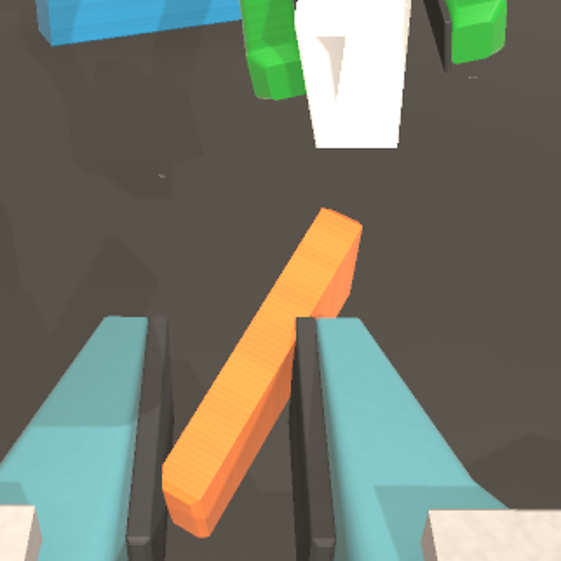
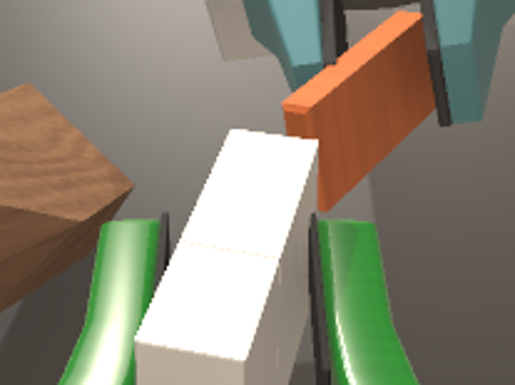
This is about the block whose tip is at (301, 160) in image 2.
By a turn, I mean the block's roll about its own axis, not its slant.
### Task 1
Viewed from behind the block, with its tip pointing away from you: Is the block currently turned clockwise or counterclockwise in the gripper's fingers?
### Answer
counterclockwise

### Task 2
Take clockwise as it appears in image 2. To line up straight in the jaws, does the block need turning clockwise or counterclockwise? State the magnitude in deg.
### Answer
2° counterclockwise

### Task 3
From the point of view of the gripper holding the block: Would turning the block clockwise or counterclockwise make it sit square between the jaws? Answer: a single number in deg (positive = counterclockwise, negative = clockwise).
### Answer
-2
